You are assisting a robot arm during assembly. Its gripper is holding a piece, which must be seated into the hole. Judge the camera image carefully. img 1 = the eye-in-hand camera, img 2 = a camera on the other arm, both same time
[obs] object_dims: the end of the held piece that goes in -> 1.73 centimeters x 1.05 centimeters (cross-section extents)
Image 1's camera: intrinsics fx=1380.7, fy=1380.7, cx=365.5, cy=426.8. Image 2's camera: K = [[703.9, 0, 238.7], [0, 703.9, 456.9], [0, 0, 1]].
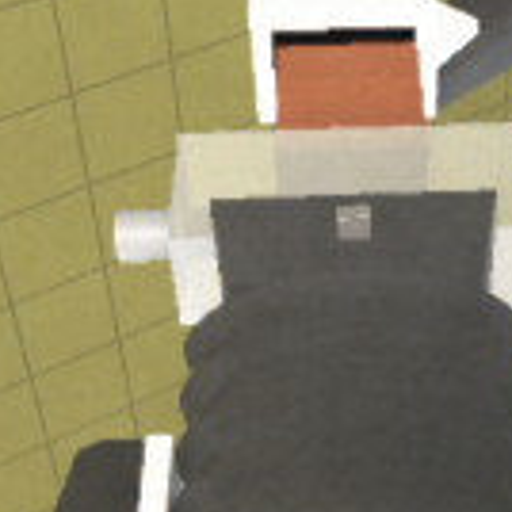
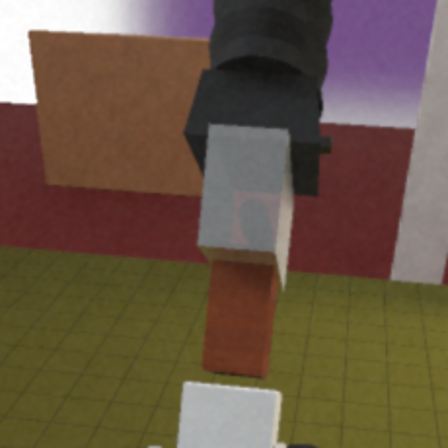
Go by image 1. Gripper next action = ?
It's lined up and straight, so slide it straight in.
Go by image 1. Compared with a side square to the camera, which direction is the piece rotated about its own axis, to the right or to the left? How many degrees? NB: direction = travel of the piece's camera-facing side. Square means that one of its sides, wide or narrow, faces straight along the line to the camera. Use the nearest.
0°
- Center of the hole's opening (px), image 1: (345, 68)
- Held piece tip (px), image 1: (349, 80)
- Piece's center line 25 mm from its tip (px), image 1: (353, 206)
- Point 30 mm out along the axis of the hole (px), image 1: (349, 220)
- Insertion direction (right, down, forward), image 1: [-0.03, -0.74, 0.67]
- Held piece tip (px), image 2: (236, 374)
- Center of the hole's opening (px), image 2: (236, 387)
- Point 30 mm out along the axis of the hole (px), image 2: (253, 222)
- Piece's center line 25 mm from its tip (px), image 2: (250, 236)
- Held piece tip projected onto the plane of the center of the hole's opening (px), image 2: (235, 387)
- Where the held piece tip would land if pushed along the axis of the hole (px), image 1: (348, 69)
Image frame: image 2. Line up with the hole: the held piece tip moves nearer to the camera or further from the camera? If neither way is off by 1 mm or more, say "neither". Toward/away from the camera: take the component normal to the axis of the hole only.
neither
